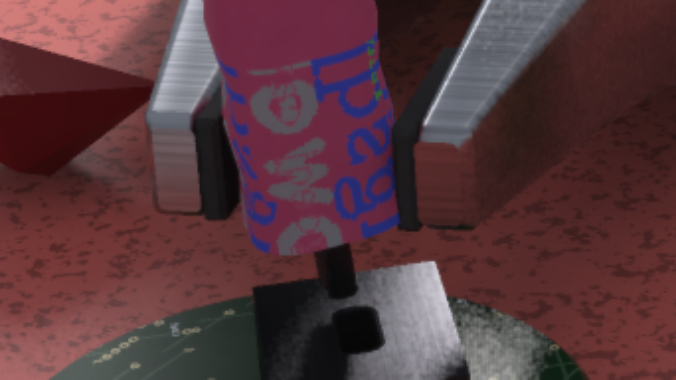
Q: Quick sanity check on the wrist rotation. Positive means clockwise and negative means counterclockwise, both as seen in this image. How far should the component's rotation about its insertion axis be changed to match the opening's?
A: 6.3°
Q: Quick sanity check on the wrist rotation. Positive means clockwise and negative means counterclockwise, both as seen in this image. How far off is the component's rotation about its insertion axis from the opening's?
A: -6.3°
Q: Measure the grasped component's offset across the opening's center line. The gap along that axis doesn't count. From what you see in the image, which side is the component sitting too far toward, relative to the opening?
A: The left
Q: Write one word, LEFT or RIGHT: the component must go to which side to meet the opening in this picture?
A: RIGHT
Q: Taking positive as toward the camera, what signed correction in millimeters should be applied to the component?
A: +3.7 mm
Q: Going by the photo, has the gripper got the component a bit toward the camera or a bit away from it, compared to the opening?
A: A bit away from the camera, 3.7 mm.
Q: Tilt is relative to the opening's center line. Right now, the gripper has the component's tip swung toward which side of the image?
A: Right
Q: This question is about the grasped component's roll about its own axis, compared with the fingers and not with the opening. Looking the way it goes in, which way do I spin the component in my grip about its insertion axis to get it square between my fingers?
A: Clockwise
